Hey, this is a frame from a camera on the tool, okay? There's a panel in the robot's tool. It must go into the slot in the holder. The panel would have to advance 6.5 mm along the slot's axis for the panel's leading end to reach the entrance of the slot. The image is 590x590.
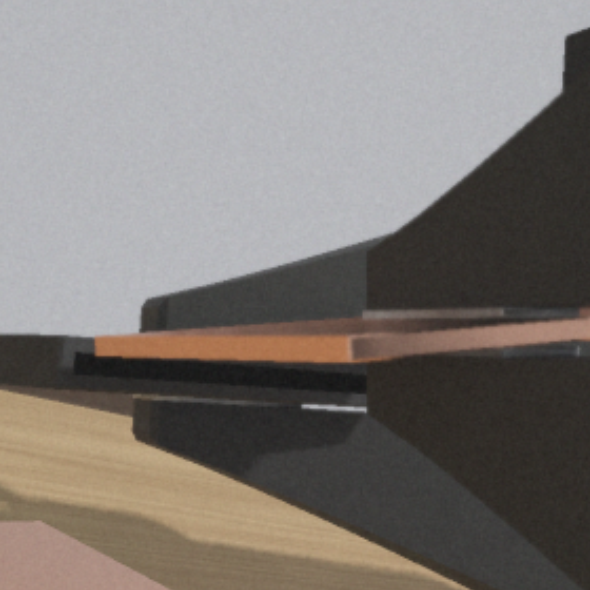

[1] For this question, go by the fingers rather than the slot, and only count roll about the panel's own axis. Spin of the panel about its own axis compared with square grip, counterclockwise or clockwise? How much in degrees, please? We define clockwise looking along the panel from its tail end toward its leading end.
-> counterclockwise, 4°
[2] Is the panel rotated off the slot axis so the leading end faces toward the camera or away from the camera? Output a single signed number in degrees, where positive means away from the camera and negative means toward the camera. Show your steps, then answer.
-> Leading end at [271, 332]
50 mm back along its center line: [553, 331]
If it were straight, that would be at [558, 335]
The difference has a component of 4.6 px toward the camera
At about 7.79 px/mm, that's 4.6 / 7.79 = 0.6 mm
Its tail end leans asin(0.6 / 50) = 1° that way, so its leading end points away from the camera
Answer: 1
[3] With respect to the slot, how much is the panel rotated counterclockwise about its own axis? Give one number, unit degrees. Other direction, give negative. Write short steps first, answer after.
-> Across its leading end, its midline runs from [270, 323] to [272, 341]
Matched to the slot, that would run from [272, 323] to [270, 341]
So it's rolled about 8° counterclockwise
Answer: 8
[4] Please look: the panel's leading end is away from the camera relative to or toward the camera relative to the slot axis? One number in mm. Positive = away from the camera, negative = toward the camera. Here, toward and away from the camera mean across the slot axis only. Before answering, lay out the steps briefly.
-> Leading end at [271, 332], slot at [247, 375]
Gap along the axis ≈ 6.5 mm
Pushed straight in, it lands at [244, 332]
Its miss has a component of 4.6 px toward the camera
Scale that way ≈ 6.81 px/mm
Offset = 4.6 / 6.81 = 0.7 mm
Answer: -0.7
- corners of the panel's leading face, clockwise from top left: [94, 336], [421, 312], [421, 329], [95, 355]
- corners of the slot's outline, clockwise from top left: [74, 351], [394, 376], [393, 396], [73, 374]
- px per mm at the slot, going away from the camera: 6.8
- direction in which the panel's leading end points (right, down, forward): [-0.59, 0.00, 0.81]
